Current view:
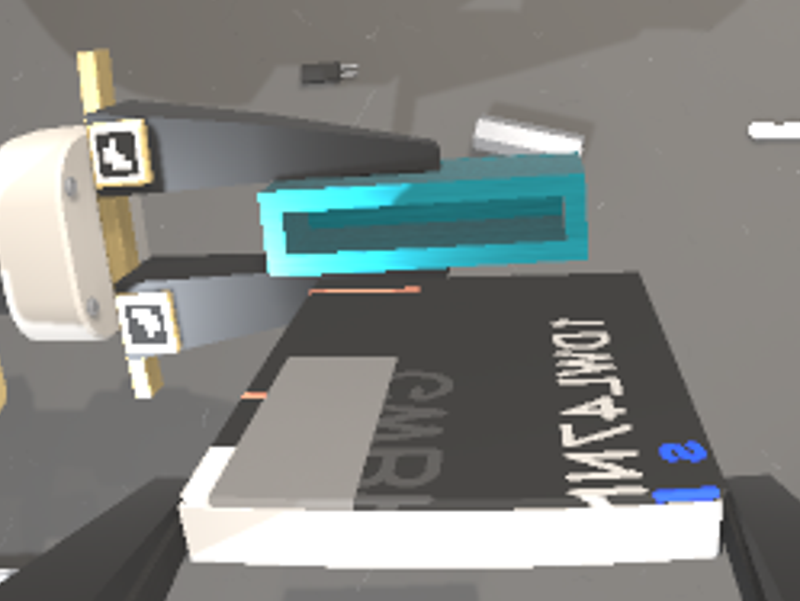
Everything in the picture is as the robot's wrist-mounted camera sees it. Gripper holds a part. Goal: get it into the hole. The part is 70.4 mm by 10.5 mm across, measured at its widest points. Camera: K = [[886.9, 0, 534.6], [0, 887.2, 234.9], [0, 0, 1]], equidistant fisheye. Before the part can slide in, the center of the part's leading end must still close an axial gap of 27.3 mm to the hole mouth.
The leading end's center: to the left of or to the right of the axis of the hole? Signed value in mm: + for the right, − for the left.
17.3

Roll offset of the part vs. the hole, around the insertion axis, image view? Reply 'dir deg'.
cw 2

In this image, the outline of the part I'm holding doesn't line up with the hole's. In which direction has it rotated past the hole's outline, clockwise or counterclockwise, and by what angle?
Clockwise, 2°.

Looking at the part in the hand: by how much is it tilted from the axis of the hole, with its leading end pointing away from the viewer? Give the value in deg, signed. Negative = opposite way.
0

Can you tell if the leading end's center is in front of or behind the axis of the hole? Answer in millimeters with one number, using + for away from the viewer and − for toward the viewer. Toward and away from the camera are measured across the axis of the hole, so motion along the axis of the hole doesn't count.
3.8

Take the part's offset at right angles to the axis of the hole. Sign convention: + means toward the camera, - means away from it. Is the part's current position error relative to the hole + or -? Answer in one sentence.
The error is -.
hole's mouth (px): (421, 226)
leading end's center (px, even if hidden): (478, 297)
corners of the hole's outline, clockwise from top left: (280, 212), (564, 195), (566, 240), (286, 255)
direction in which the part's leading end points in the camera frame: [-0.02, -0.27, 0.96]
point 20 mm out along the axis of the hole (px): (411, 249)
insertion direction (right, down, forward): [-0.01, -0.27, 0.96]
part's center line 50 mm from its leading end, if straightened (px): (462, 397)
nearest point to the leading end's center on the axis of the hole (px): (406, 259)
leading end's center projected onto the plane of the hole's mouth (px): (484, 260)
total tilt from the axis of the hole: 1 degree
